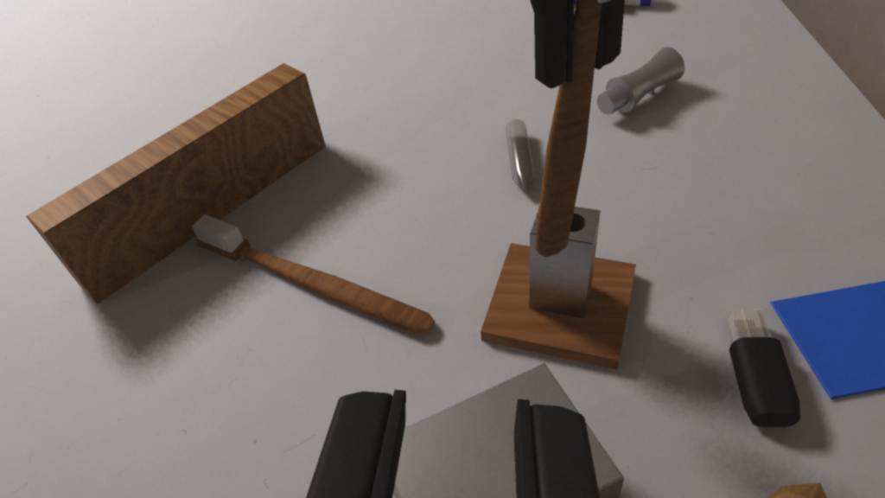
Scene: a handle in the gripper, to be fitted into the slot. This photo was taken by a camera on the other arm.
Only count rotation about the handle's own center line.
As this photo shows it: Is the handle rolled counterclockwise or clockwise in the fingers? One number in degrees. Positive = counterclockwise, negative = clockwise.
-12

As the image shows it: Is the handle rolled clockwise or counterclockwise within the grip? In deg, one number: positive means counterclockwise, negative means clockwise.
-12

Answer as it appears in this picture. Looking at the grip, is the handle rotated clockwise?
yes

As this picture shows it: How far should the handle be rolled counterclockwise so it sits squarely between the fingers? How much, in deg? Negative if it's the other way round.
12
